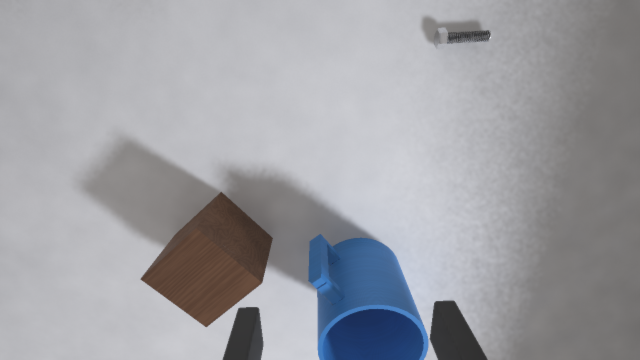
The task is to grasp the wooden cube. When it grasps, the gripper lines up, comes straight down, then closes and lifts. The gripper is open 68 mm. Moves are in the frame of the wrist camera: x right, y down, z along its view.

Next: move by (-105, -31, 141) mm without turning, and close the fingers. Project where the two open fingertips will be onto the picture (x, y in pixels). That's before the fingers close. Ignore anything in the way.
(167, 212) and (248, 209)

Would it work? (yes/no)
no

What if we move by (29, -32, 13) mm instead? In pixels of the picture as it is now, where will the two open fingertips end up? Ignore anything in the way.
(333, 239) and (486, 234)

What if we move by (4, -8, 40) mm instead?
(282, 277) and (412, 272)
